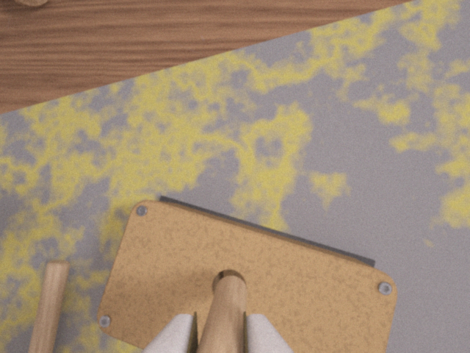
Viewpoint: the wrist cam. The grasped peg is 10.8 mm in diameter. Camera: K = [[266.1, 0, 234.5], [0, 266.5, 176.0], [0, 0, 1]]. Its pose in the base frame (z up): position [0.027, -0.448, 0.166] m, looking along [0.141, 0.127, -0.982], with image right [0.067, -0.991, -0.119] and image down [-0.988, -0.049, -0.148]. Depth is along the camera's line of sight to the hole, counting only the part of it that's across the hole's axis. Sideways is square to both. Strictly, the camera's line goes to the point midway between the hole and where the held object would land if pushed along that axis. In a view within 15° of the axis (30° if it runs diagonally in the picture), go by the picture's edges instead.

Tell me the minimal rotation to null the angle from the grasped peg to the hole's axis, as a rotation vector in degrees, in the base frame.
[-4, 10, 0]
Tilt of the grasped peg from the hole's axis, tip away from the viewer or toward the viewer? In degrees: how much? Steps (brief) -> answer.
Tip at (231, 289)
30 mm back along its center line: (221, 346)
If it were straight, that would be at (215, 323)
The difference has a component of 16.9 px away from the viewer
At about 4.32 px/mm, that's 16.9 / 4.32 = 3.9 mm
Its back end leans asin(3.9 / 30) = 7° that way, so its tip points toward the viewer
Answer: Toward, 7 deg
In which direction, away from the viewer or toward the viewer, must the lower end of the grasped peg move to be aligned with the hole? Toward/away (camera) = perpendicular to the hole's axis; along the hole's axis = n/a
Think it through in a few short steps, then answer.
Tip at (231, 289), hole at (228, 287)
Gap along the axis ≈ 10.2 mm
Pushed straight in, it lands at (235, 282)
Its miss has a component of 7.3 px toward the viewer
Scale that way ≈ 2.63 px/mm
Offset = 7.3 / 2.63 = 2.8 mm
Answer: Away
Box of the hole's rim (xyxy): [212, 269, 245, 305]
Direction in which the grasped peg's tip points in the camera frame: [0.07, -0.03, 1.00]
